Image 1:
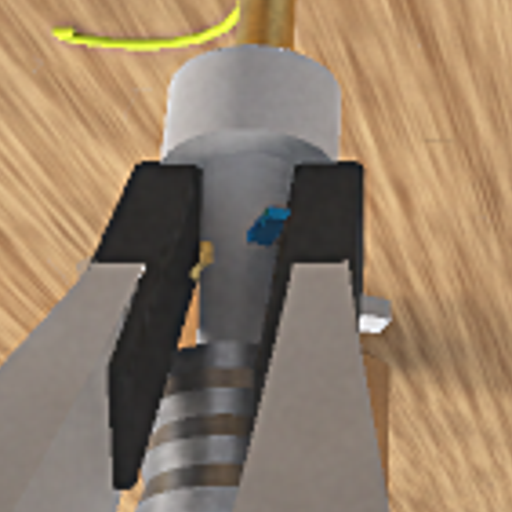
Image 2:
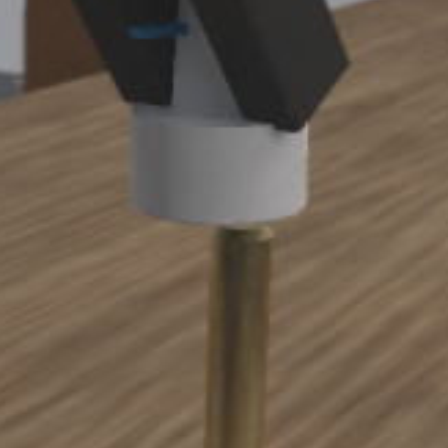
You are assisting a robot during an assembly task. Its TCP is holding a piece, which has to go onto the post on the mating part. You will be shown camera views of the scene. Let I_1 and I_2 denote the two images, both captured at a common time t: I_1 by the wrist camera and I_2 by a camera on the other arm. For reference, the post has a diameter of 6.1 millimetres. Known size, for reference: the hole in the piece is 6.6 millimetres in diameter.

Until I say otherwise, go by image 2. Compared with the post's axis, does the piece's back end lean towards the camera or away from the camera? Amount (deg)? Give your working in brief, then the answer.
If it were straight, the piece would be seen about 76° from end-on
It's seen about 76° from end-on
Its back end leans 76 - 76 = 0°
=> 0 degrees

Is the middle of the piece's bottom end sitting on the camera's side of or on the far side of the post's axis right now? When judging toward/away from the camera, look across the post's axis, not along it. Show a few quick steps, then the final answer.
Image 2: leading end at (217, 203), post at (242, 223)
Image 1: leading end at (256, 92), post at (260, 89)
Let g be the gap along the axis, d the offset away from image 2's camera, and s the offset to the right in image 2
s ≈ -2.5 mm
In image 2 it looks 1.8 mm out along the axis: 0.97 g + 0.26 d = 1.8
In image 1 it looks -0.4 mm across the axis (right is positive): 0.71 d - 0.7 s = -0.4
Solving: g = 2.7 mm, d = -3.0 mm
=> Camera's side
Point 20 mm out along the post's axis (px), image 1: (243, 279)
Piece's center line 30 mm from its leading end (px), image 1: (232, 405)
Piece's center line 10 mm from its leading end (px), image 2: (218, 100)
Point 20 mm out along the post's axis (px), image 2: (249, 18)
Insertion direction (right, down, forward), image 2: [0.00, 0.97, 0.26]
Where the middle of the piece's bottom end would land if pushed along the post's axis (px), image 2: (216, 231)
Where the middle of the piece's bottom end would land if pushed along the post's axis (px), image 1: (258, 68)

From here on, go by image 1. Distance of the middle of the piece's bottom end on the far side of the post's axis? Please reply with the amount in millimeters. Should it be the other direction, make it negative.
-3.9

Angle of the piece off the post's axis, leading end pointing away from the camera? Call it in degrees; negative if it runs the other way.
1
